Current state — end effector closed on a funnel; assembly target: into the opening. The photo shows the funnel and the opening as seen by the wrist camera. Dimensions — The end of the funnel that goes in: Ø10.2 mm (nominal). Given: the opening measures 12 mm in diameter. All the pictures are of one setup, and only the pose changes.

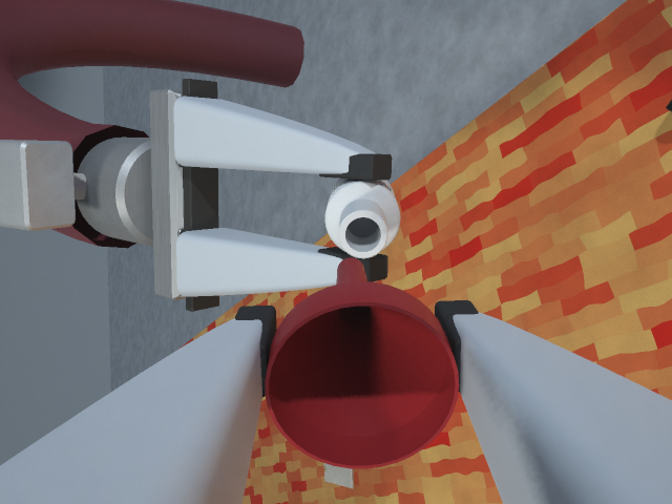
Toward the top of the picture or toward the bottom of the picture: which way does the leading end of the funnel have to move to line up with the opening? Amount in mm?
5.4 mm up
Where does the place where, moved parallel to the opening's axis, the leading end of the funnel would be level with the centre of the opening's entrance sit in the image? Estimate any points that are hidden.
(351, 250)
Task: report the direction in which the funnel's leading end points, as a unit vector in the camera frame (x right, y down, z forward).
[-0.01, -0.35, 0.94]

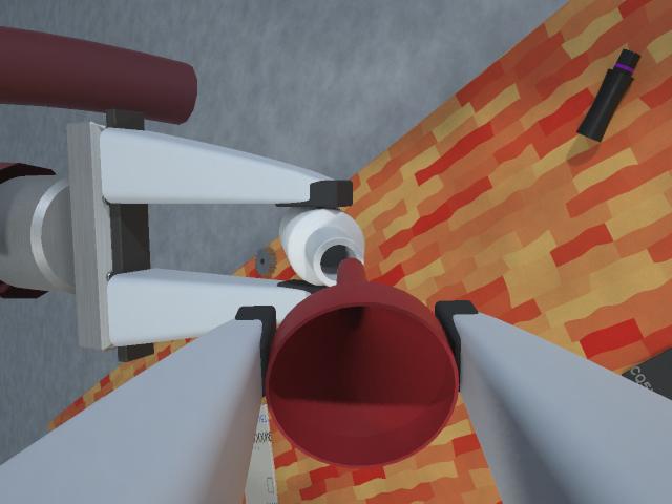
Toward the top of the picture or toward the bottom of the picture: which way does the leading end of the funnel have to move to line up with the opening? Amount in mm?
0.4 mm down
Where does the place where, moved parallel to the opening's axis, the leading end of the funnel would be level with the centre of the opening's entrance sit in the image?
(343, 261)
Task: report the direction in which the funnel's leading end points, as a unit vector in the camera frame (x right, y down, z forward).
[-0.01, -0.35, 0.94]

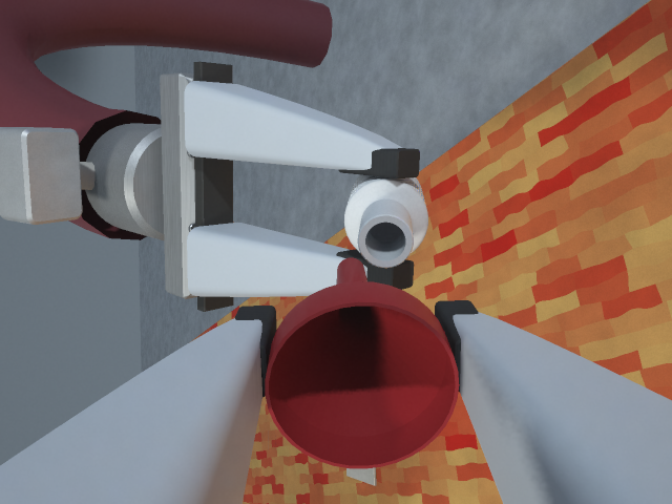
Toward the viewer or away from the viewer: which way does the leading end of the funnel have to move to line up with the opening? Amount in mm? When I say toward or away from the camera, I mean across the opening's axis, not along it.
9.7 mm toward
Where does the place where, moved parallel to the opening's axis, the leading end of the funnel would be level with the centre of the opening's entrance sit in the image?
(351, 269)
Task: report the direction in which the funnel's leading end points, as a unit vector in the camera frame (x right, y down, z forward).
[-0.01, -0.35, 0.94]

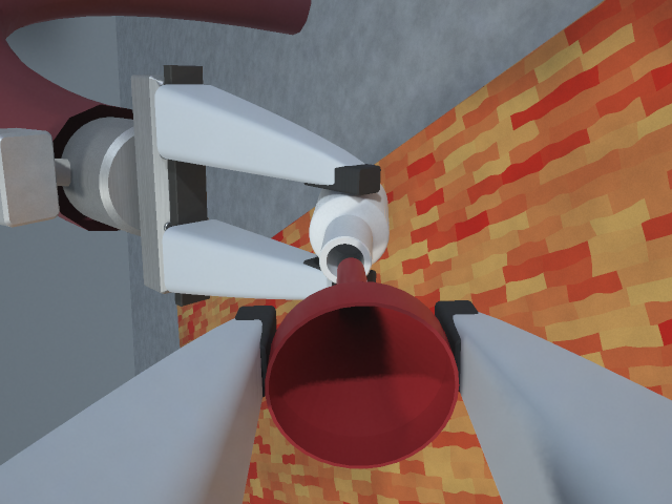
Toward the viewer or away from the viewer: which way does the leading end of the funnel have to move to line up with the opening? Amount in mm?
0.9 mm away
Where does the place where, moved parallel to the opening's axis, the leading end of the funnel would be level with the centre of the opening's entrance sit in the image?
(352, 259)
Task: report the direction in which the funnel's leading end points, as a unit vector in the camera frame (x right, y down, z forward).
[-0.01, -0.35, 0.94]

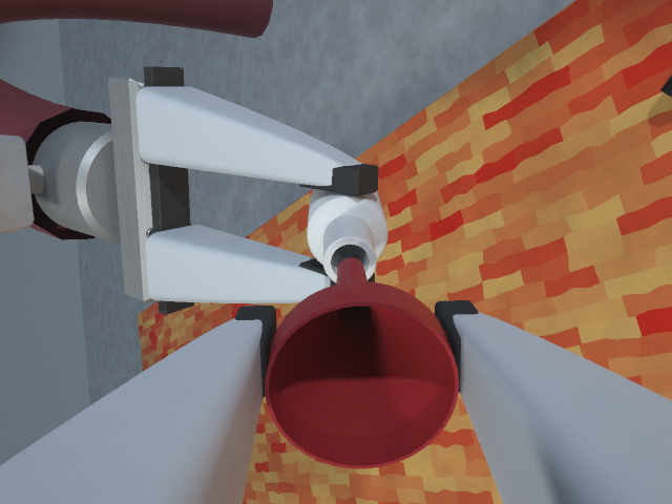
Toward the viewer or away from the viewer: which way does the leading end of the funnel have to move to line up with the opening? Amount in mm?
0.0 mm
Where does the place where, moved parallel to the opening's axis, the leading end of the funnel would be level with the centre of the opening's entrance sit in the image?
(350, 262)
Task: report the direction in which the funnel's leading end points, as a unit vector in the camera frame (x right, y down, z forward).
[-0.01, -0.35, 0.94]

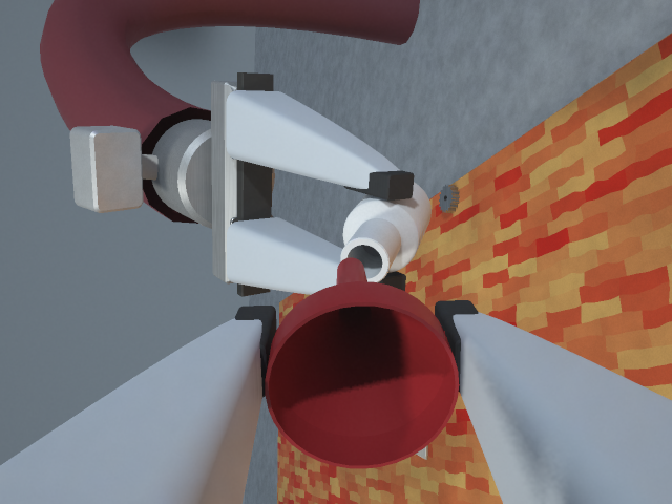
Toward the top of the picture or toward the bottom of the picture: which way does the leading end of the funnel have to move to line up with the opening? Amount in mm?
4.0 mm down
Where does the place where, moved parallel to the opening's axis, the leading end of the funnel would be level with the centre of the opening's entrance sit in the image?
(364, 250)
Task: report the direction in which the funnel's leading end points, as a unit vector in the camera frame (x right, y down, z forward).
[-0.01, -0.35, 0.94]

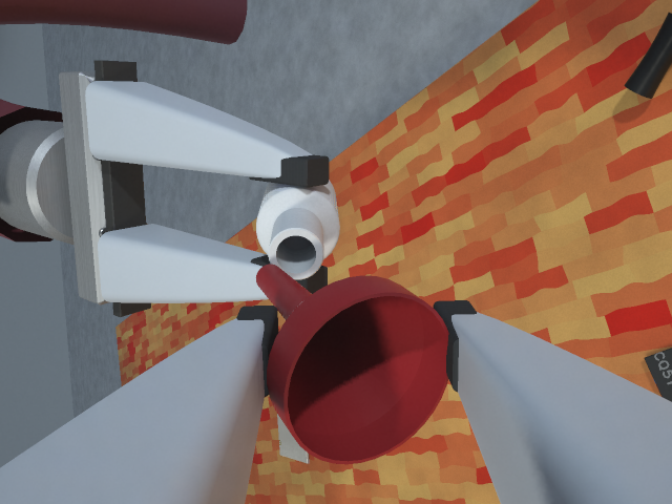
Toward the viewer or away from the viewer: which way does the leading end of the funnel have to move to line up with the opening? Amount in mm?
6.8 mm toward
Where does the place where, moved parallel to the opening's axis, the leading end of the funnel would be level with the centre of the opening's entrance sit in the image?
(269, 272)
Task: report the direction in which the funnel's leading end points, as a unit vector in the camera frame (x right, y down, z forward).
[-0.43, -0.30, 0.85]
